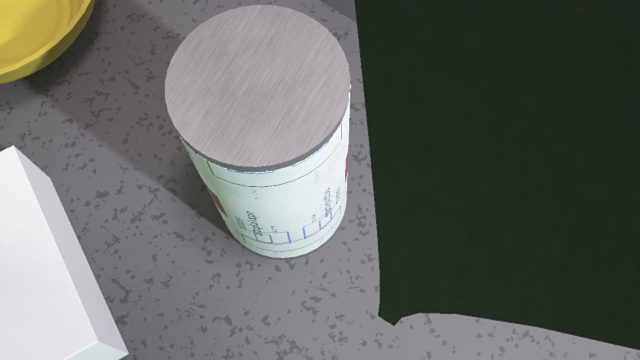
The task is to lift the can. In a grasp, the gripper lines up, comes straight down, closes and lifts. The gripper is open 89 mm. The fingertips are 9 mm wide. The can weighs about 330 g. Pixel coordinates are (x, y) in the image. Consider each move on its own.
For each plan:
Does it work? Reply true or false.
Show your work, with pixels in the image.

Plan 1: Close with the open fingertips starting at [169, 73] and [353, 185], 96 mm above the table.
Way in: clear.
The fingers overlap it by 26 mm from their tips.
Width at the pads: 65 mm
Once gripped, the pads press on it head-on.
Weight: about 330 g
Center of mass: [273, 152], 6 mm horizontally from the middle of where it's gripped
The pads can hold that.
Answer: true

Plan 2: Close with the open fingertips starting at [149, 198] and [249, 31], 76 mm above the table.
Way in: clear.
The fingers overlap it by 46 mm from their tips.
They meet a corner or a slope.
That's too steep for friction to hold.
Answer: false

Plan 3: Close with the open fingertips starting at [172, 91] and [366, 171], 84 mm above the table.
Way in: clear.
The fingers overlap it by 38 mm from their tips.
Width at the pads: 65 mm
Once gripped, the pads press on it head-on.
Weight: about 330 g
Center of mass: [273, 152], 1 mm horizontally from the middle of where it's gripped
The pads can hold that.
Answer: true

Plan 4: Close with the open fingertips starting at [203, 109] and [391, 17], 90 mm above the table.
Way in: a finger hits the can at [190, 74].
Answer: false

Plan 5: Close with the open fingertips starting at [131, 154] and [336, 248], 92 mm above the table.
Way in: clear.
The fingers overlap it by 30 mm from their tips.
They meet a corner or a slope.
That's too steep for friction to hold.
Answer: false

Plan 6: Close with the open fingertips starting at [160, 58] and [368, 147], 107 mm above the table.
Way in: clear.
The fingers overlap it by 15 mm from their tips.
Width at the pads: 65 mm
Once gripped, the pads press on it head-on.
Weight: about 330 g
Center of mass: [273, 152], 0 mm horizontally from the middle of where it's gripped
The pads can hold that.
Answer: true

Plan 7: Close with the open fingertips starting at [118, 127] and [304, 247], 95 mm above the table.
Way in: clear.
The fingers overlap it by 27 mm from their tips.
They meet a corner or a slope.
That's too steep for friction to hold.
Answer: false

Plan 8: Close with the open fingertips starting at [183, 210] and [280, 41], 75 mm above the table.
Way in: clear.
The fingers overlap it by 47 mm from their tips.
Width at the pads: 62 mm
Once gripped, the pads press on it about 20° from head-on.
Weight: about 330 g
Center of mass: [273, 152], 18 mm horizontally from the middle of where it's gripped
The pads can hold that.
Answer: true
